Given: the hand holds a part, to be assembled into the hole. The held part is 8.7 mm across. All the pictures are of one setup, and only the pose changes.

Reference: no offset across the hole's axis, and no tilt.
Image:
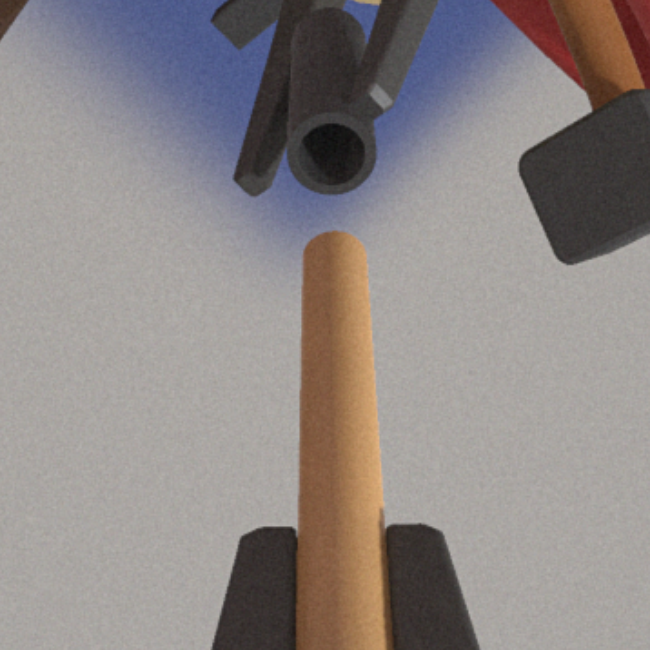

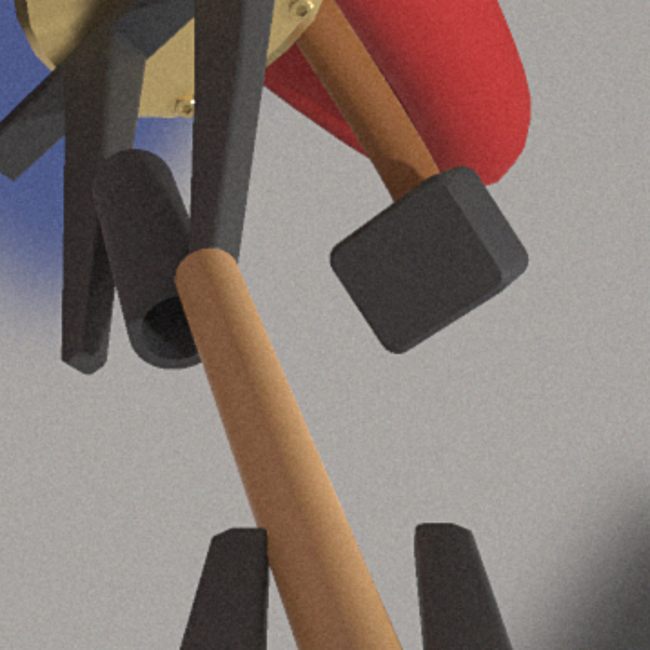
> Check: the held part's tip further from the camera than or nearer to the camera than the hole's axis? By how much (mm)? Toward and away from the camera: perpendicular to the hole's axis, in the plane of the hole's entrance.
7.6 mm nearer
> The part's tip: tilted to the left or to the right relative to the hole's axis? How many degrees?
0°
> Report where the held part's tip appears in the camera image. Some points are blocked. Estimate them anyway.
(205, 272)
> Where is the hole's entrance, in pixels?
(178, 328)
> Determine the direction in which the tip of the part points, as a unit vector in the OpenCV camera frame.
[-0.27, -0.61, 0.74]

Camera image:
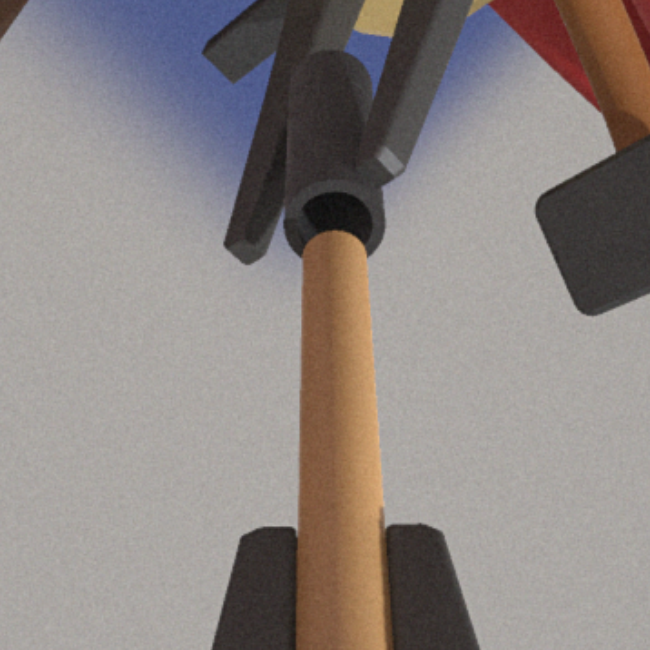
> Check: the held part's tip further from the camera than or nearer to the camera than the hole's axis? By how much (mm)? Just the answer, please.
1.8 mm further
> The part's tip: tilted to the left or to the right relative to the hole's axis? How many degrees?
0°
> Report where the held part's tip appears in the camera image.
(334, 254)
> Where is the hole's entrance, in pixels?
(334, 225)
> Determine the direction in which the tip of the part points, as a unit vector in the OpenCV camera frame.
[0.00, -0.66, 0.75]

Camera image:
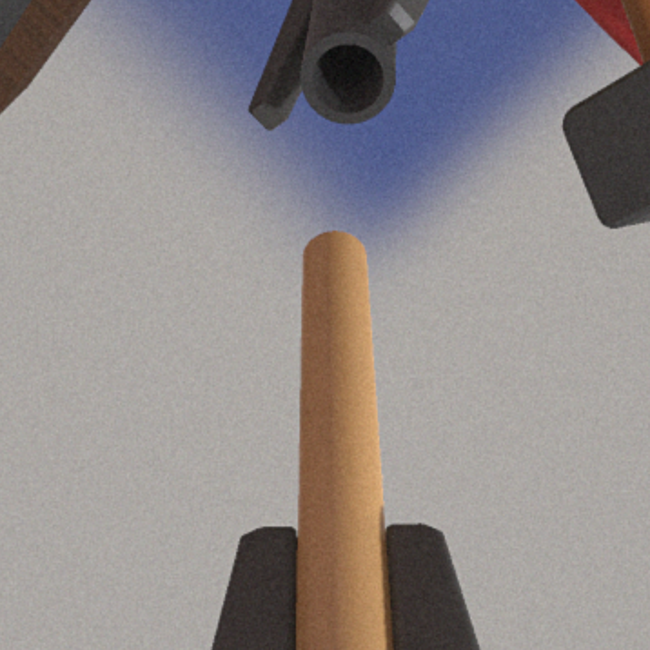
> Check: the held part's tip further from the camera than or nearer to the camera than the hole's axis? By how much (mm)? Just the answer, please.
12.7 mm further
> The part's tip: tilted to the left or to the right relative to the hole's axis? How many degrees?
4° left
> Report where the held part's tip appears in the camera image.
(334, 254)
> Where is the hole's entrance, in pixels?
(347, 79)
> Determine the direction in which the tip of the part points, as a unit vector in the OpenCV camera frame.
[0.00, -0.66, 0.75]

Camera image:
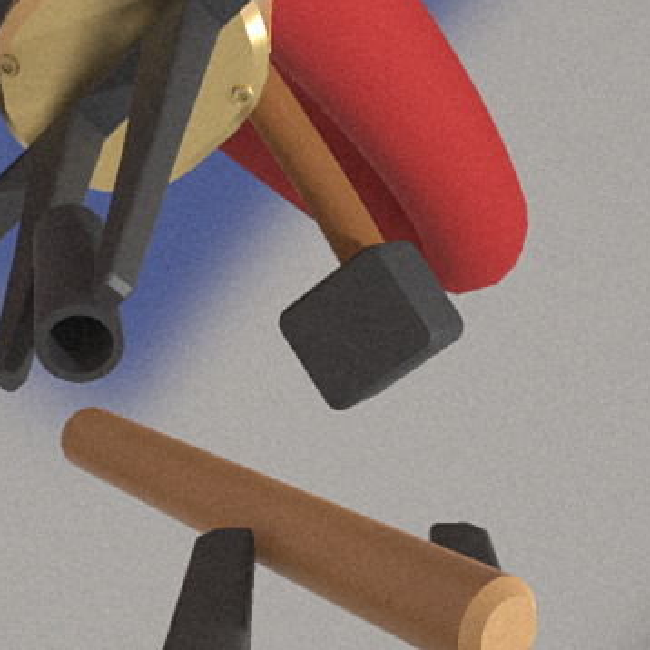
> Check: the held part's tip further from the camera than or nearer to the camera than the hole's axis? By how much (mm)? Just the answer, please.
0.6 mm nearer
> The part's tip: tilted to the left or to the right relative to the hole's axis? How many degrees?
23° left
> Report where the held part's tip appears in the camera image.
(87, 436)
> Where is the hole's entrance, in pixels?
(79, 344)
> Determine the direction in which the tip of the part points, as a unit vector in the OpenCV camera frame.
[-0.59, -0.19, 0.79]

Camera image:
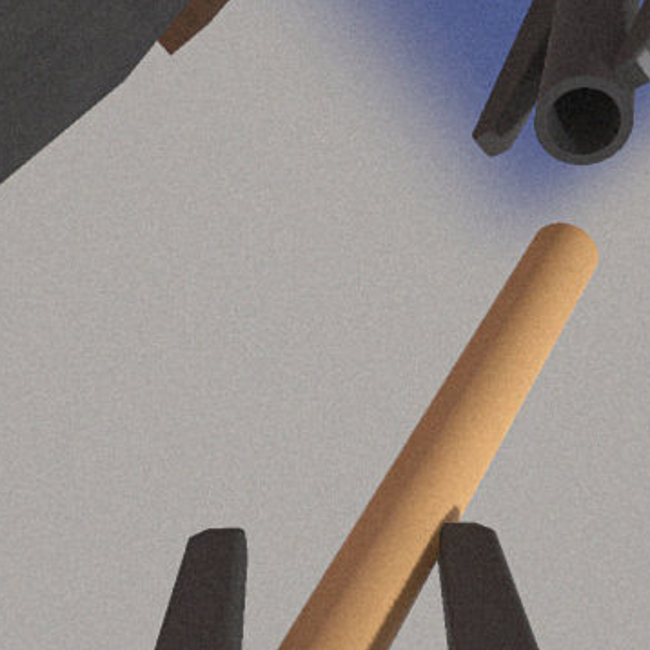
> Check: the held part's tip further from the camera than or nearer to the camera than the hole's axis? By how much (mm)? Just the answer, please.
2.8 mm further
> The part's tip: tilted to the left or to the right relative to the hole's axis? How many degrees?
14° right
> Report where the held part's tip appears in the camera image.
(567, 247)
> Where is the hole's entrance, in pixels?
(583, 121)
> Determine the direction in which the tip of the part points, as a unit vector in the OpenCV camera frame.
[0.47, -0.65, 0.60]
